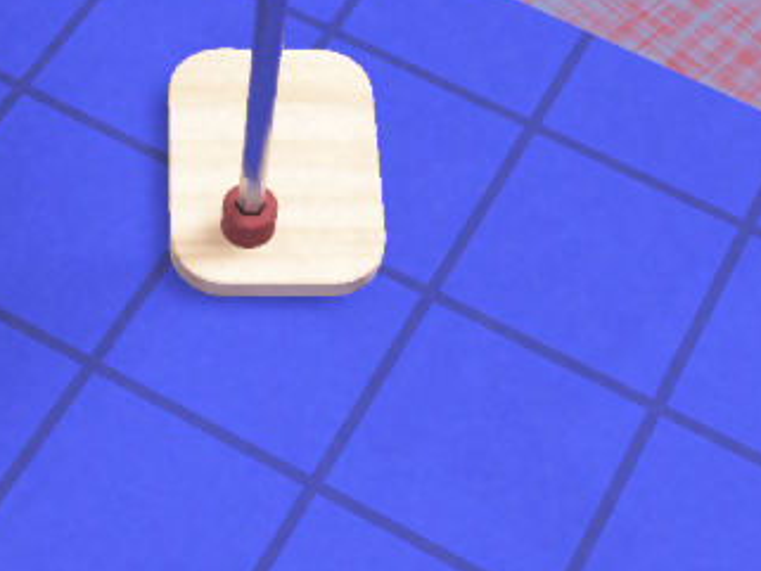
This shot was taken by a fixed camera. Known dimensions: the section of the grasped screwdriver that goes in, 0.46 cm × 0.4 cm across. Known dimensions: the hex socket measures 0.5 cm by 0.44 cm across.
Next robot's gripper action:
It's lined up and straight, so push it straight in.
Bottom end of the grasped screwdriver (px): (250, 203)
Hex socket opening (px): (250, 204)
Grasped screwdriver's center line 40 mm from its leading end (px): (266, 50)
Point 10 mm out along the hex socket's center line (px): (254, 170)
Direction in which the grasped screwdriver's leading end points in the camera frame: [-0.03, 0.46, 0.89]
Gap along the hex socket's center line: 0.2 mm
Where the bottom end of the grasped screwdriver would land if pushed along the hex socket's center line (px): (250, 204)
